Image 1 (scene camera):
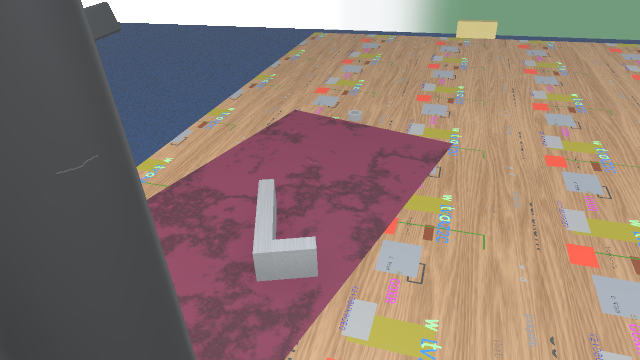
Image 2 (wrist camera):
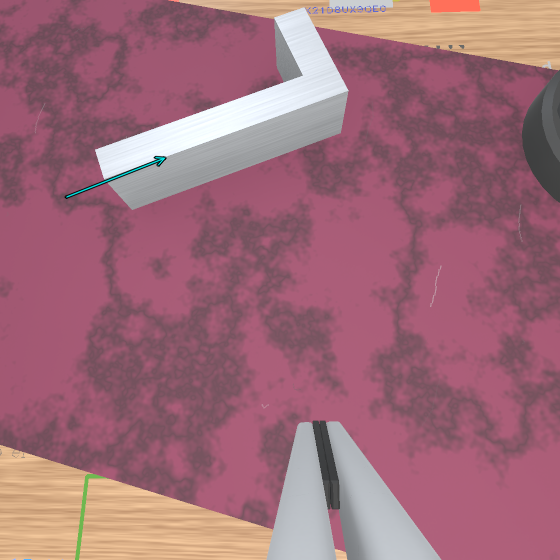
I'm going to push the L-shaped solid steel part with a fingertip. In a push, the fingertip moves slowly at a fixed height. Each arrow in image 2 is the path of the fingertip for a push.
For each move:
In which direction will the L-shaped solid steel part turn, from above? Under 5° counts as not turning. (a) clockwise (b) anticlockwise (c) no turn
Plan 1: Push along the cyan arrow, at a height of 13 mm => c
